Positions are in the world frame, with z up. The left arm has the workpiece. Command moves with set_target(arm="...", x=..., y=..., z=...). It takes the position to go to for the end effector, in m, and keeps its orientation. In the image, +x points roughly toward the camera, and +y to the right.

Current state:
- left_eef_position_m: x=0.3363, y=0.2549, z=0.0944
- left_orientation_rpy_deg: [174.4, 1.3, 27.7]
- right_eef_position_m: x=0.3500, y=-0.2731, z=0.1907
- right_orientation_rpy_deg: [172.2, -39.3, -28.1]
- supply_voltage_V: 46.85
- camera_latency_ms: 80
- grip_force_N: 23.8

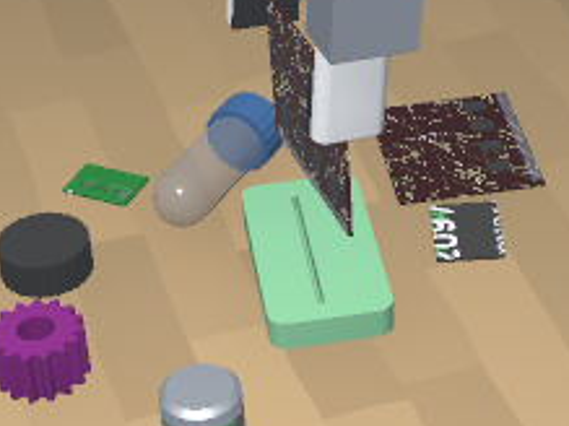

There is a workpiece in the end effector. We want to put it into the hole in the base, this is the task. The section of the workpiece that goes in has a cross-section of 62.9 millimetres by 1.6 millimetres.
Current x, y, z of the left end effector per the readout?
x=0.3363, y=0.2549, z=0.0944
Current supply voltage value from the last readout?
46.85 V
